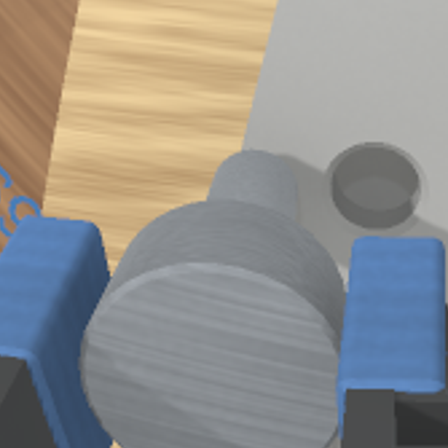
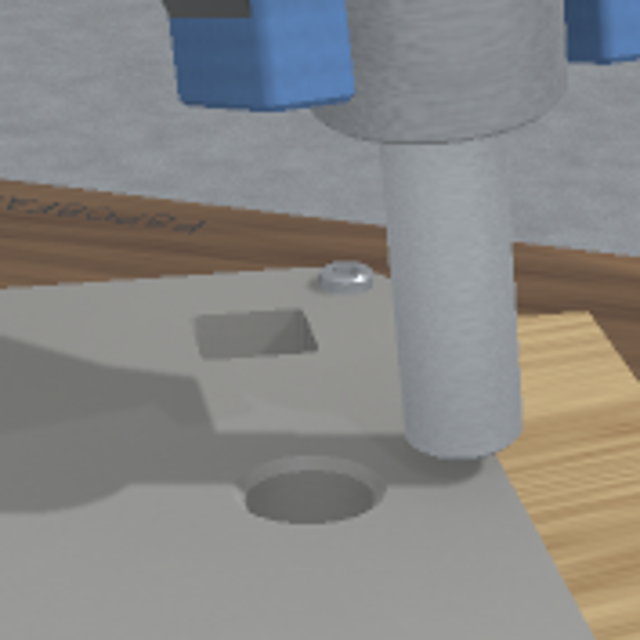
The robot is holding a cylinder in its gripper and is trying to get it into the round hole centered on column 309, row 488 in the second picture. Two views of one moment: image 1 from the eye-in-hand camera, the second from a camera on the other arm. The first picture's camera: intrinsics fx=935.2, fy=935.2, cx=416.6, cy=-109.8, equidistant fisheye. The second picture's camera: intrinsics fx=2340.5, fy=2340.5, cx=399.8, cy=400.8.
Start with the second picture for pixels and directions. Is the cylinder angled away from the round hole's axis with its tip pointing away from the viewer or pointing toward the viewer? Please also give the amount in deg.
away, 4°
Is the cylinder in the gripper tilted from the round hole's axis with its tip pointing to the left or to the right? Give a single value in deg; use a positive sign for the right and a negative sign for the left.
5
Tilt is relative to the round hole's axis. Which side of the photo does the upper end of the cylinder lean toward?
The left.
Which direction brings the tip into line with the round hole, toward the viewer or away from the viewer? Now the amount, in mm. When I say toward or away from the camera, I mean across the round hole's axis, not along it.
toward, 4.9 mm
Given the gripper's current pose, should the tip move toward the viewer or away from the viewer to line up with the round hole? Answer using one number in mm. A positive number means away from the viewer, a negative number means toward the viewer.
-4.9
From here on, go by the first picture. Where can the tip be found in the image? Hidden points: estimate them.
(255, 188)
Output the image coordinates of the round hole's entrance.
(375, 192)
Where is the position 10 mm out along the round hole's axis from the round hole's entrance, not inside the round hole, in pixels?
(369, 227)
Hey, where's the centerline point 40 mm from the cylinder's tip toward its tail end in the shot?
(216, 371)
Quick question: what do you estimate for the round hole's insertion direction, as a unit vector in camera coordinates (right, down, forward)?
[0.01, -0.06, 1.00]
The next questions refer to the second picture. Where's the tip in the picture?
(464, 434)
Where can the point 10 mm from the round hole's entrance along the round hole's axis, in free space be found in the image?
(307, 373)
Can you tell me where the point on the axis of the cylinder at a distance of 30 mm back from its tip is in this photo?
(437, 84)
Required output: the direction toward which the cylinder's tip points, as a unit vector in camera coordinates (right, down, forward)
[0.08, 0.88, 0.47]
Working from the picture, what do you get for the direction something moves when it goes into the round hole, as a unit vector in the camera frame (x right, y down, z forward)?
[0.00, 0.91, 0.41]
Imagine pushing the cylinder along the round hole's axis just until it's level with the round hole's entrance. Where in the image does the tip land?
(464, 461)
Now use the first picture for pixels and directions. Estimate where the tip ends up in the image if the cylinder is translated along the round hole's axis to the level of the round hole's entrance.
(259, 180)
